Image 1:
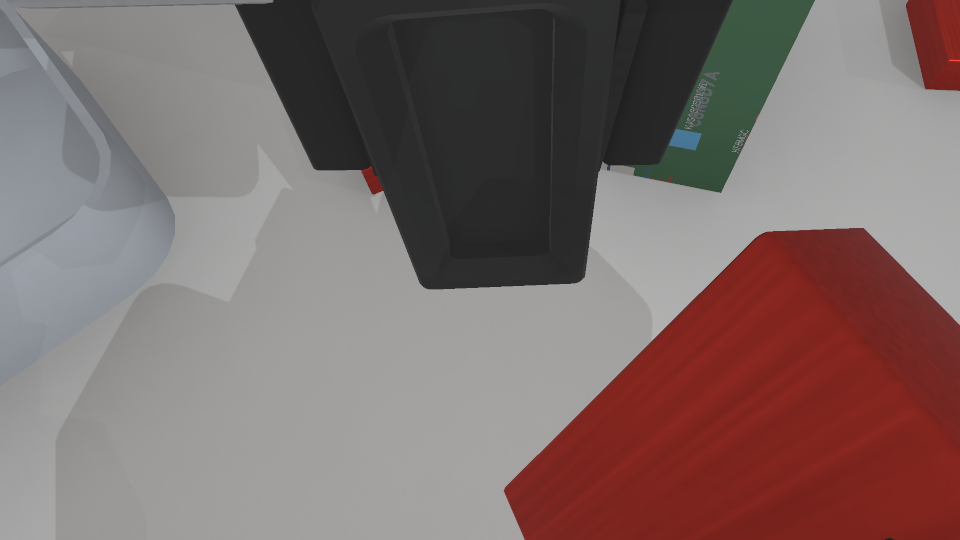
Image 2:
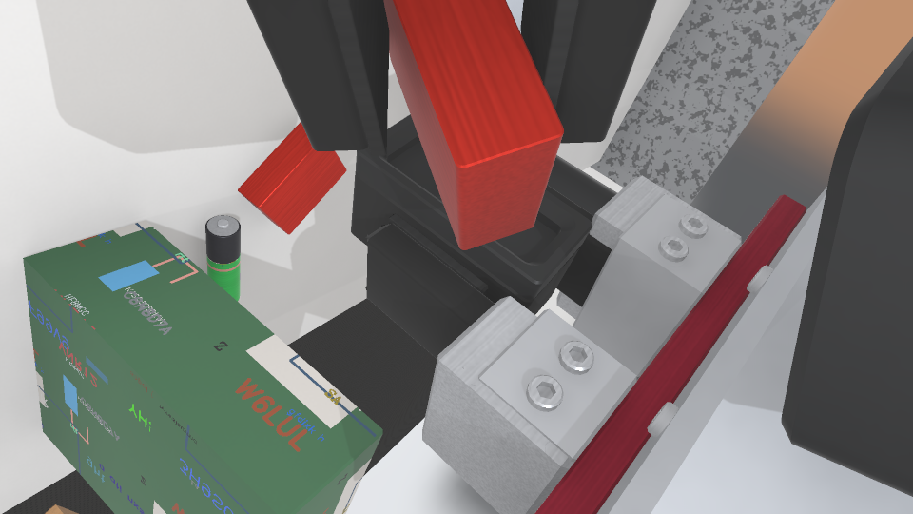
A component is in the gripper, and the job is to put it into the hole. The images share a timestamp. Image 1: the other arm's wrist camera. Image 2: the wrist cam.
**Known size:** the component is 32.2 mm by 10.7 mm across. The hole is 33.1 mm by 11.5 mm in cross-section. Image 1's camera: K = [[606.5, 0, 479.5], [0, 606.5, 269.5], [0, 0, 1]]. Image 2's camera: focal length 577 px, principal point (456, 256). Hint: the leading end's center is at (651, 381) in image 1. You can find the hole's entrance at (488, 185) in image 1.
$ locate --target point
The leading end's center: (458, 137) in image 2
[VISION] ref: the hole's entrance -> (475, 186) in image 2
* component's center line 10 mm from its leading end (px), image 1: (735, 516)
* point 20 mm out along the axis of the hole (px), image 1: (490, 406)
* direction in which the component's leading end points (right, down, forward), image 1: [-0.39, -0.76, 0.52]
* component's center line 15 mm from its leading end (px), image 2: (457, 75)
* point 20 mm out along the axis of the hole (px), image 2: (503, 95)
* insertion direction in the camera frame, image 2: [-0.19, 0.59, 0.78]
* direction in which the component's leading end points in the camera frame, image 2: [0.02, 0.29, 0.96]
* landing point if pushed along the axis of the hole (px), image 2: (437, 222)
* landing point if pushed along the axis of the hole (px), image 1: (621, 173)
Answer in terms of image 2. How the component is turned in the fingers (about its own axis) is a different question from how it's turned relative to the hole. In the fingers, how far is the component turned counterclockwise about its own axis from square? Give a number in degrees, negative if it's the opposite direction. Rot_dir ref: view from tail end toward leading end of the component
+17.5
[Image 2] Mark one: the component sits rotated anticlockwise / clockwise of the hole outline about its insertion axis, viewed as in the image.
clockwise
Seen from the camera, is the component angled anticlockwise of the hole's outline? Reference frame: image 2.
No
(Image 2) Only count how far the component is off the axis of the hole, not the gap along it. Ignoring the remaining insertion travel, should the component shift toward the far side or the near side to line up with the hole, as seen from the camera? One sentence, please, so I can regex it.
It should shift toward the far side.
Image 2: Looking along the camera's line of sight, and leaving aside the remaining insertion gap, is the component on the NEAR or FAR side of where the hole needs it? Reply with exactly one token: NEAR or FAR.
NEAR
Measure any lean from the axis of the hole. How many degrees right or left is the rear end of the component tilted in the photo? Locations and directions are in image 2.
7.0° left.
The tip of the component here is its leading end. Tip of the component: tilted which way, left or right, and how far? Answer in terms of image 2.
7.0° to the right
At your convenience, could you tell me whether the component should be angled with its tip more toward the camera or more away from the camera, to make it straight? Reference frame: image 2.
Toward
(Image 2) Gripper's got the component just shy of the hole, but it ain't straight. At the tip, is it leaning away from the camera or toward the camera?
Away
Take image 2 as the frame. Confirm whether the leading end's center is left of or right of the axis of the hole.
left
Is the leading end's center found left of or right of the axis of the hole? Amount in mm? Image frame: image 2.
4.6 mm left
